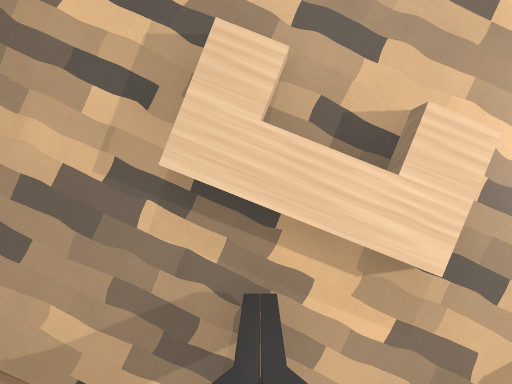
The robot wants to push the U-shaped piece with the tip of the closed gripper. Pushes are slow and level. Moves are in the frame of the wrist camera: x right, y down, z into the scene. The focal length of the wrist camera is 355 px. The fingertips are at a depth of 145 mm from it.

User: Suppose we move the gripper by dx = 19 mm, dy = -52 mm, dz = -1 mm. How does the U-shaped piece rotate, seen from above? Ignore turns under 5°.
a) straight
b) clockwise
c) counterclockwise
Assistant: a

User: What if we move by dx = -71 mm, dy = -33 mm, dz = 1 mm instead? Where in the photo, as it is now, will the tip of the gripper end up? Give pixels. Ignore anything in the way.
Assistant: [87, 231]
